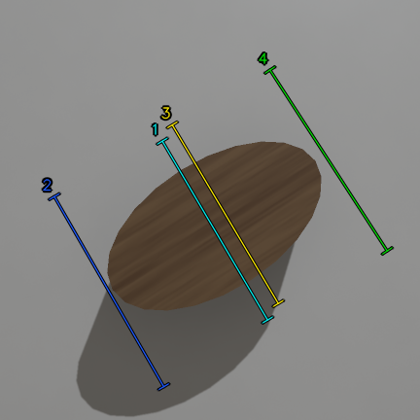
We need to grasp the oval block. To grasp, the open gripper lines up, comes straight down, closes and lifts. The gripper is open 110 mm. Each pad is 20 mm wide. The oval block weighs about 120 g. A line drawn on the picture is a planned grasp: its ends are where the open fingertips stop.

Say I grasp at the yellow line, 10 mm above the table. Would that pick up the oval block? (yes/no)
yes
